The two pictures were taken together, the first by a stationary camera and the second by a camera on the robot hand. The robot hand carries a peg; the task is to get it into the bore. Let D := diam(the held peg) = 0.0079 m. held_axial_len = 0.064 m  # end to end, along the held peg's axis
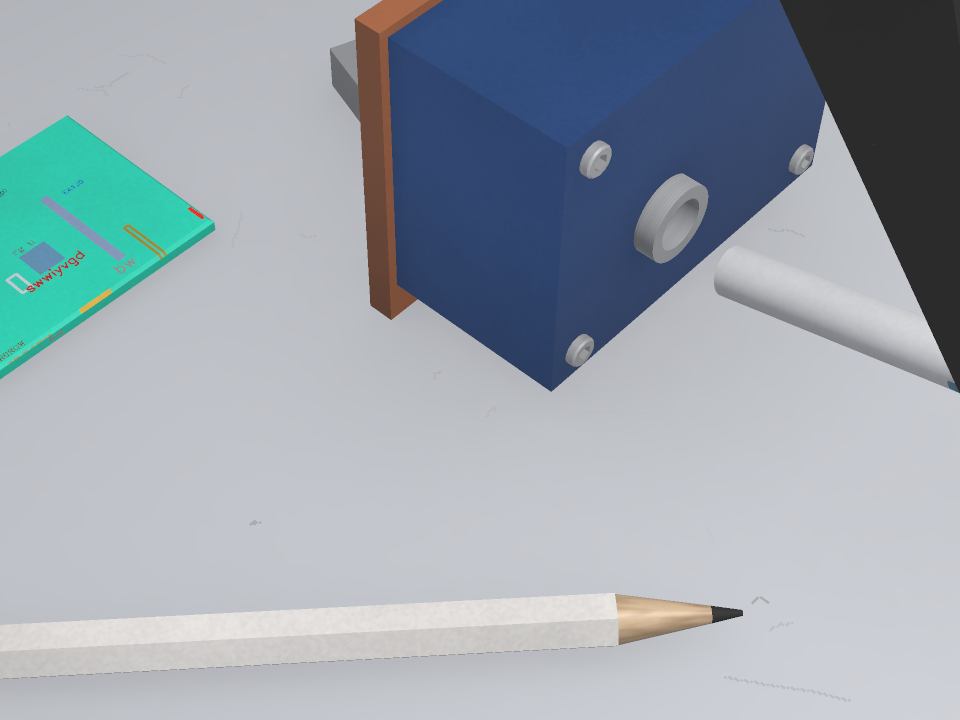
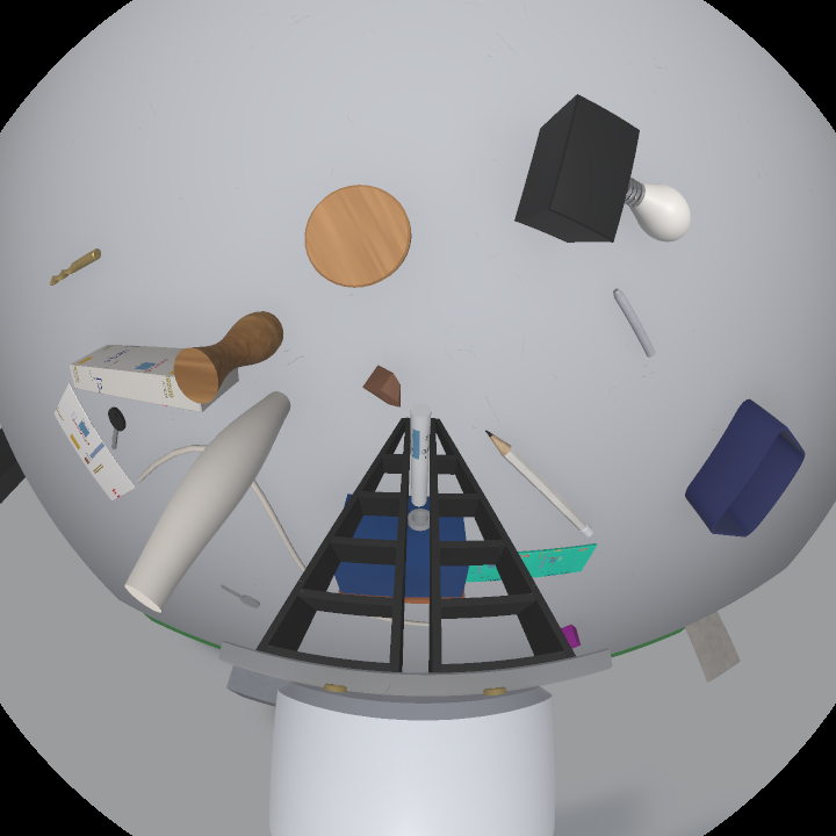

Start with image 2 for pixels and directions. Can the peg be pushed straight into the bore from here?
No. Swing the peg's rear end 14° farther from the camera, pivoting on its tip. Move the peg 0.7 mm right and 3.8 mm closer to the camera. Then push it straight in.
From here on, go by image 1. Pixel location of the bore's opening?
(680, 224)
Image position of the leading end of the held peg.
(730, 270)
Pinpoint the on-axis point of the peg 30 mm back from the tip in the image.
(904, 339)
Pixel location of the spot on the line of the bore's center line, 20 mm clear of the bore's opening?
(790, 292)
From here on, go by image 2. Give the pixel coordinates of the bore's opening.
(420, 517)
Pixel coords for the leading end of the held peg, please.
(419, 500)
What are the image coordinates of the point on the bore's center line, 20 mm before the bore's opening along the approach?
(420, 490)
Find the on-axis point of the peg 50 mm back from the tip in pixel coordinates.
(420, 435)
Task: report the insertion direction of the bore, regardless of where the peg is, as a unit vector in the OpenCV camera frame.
[0.00, 0.87, 0.49]
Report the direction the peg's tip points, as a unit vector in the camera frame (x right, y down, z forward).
[-0.01, 0.73, 0.69]
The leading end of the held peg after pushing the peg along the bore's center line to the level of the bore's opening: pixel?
(418, 512)
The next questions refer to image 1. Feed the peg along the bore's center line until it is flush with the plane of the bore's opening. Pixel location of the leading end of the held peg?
(681, 240)
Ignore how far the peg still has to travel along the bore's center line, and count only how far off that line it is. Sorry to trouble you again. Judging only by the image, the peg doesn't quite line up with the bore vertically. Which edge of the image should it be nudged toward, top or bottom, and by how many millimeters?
Top, 1.9 mm
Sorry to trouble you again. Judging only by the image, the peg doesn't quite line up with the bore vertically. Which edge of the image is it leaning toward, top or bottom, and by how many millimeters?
Bottom, 1.9 mm
